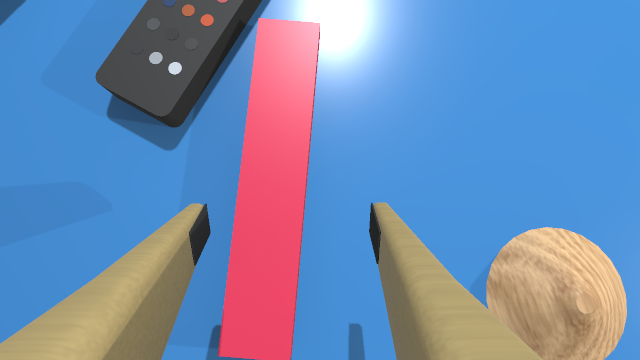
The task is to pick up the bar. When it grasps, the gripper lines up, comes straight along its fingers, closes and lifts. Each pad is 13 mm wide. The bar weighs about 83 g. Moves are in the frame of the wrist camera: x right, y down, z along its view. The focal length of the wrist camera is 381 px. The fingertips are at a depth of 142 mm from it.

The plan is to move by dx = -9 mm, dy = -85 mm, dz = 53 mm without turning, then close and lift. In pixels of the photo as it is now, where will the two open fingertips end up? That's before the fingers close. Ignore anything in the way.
(220, 40) and (338, 40)

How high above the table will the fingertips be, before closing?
28 mm

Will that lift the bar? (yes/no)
no

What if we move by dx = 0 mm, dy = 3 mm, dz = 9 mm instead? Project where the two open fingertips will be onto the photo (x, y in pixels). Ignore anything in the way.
(215, 223) and (366, 222)

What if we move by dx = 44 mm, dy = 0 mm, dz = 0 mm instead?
(328, 218) and (488, 217)

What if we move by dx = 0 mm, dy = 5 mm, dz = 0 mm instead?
(208, 231) and (369, 230)

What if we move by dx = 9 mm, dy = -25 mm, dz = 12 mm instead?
(240, 153) and (388, 152)
